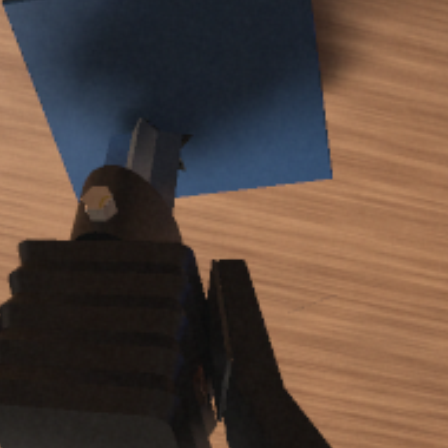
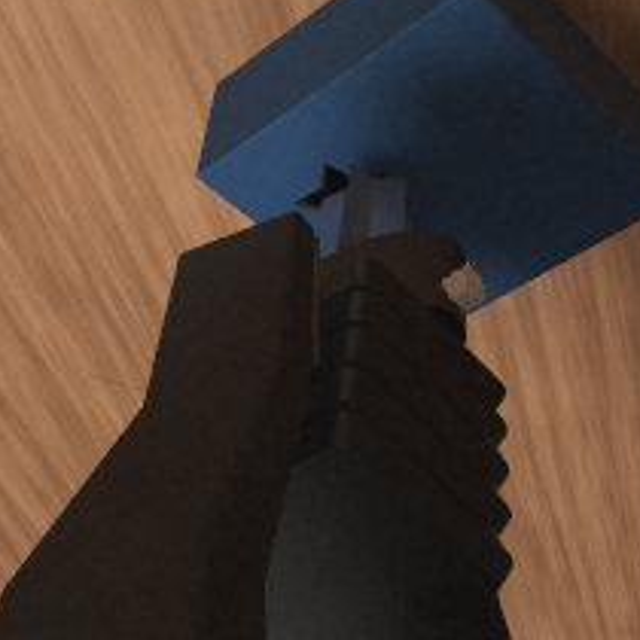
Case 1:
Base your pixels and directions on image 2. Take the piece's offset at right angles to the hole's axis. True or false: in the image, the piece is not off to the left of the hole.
True
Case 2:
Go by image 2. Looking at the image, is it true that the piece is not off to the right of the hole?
No
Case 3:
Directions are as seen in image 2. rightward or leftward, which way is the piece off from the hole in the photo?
rightward
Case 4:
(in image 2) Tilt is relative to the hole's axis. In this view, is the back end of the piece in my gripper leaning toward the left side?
Yes
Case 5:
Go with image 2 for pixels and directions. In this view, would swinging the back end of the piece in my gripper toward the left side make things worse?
Yes
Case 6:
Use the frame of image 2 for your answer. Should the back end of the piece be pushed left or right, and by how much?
Right, 5°
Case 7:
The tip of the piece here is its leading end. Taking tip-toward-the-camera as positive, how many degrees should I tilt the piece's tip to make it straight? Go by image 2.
6 degrees
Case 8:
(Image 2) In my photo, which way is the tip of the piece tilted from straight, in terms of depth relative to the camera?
Away from the camera
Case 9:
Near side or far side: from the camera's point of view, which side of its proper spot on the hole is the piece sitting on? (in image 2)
Near side
